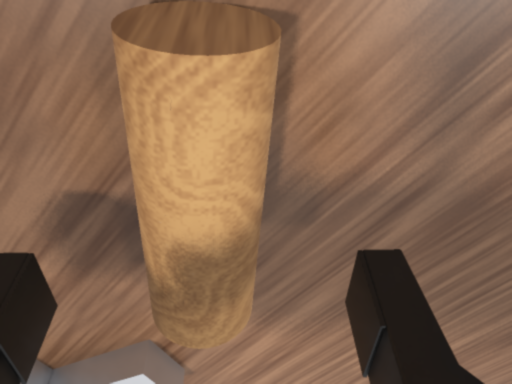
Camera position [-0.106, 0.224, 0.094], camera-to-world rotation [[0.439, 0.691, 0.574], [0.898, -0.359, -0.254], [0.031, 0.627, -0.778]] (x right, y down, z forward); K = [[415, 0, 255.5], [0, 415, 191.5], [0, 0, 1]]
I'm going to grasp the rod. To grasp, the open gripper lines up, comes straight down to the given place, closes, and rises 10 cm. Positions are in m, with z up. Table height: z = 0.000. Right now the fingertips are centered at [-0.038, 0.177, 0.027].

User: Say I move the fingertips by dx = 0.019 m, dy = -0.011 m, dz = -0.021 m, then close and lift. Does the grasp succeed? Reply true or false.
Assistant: true

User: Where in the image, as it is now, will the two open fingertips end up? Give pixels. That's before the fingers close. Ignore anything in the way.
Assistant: [86, 271] and [321, 269]

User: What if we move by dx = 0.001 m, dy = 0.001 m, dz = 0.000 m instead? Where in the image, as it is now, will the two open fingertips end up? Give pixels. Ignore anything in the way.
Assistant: [52, 281] and [355, 277]

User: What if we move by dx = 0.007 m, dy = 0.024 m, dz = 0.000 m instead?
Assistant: [145, 265] and [453, 262]
